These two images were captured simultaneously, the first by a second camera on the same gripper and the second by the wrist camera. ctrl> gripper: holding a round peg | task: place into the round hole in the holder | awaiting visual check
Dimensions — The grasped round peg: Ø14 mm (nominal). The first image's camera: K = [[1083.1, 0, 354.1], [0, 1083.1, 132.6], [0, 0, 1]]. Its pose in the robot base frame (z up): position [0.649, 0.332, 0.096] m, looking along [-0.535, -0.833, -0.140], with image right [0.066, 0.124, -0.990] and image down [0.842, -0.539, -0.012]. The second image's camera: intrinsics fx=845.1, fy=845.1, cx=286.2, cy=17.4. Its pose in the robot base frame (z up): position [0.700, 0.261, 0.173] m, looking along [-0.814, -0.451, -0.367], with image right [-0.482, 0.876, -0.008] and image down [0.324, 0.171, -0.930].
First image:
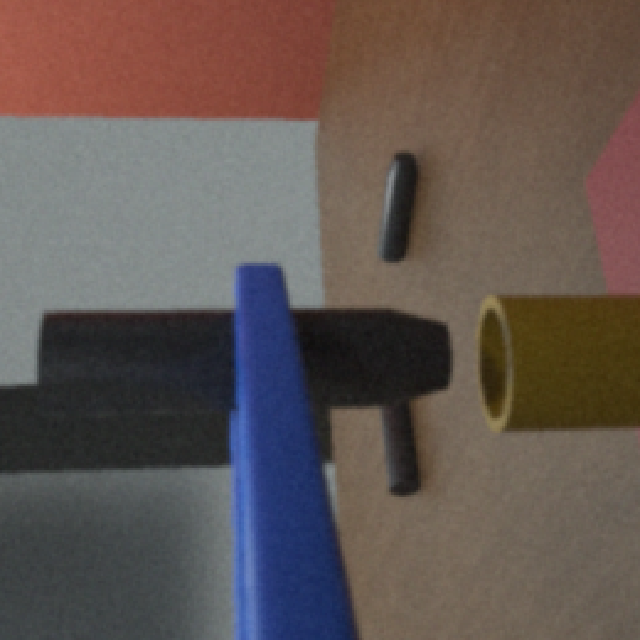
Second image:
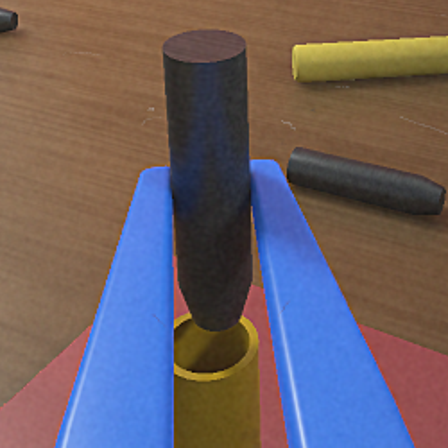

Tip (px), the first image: (445, 355)
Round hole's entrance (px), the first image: (492, 363)
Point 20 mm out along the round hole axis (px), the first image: (356, 365)
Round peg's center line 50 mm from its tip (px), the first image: (88, 362)
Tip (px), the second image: (217, 313)
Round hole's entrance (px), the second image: (208, 342)
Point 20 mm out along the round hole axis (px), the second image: (204, 257)
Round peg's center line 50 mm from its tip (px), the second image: (206, 77)
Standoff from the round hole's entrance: 7 mm
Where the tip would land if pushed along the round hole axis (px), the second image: (218, 344)
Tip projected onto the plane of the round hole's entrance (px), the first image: (495, 355)

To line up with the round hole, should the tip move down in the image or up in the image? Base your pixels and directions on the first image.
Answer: Down

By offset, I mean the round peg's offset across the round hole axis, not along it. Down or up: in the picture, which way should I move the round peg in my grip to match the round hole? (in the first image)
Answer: down

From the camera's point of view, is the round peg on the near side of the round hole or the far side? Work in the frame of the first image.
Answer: The near side.

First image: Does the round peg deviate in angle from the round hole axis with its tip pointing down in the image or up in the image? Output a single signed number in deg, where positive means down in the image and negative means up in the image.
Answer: 0
